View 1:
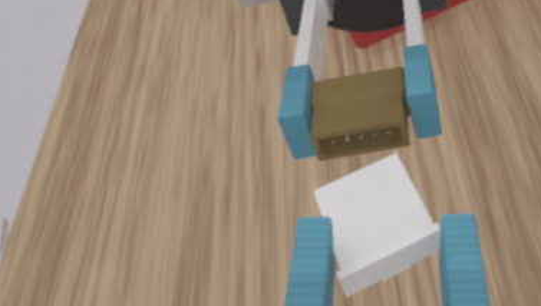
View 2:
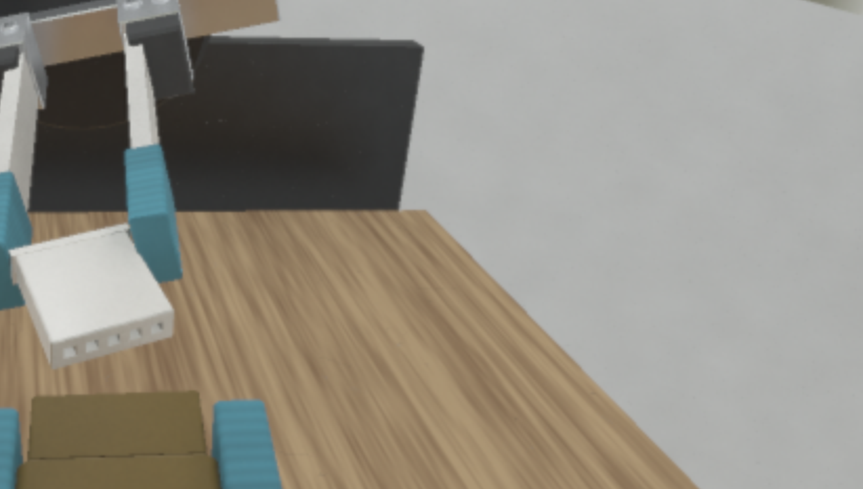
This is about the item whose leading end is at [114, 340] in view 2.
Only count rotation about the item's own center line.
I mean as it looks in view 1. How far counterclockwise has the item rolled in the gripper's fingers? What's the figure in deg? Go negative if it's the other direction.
13
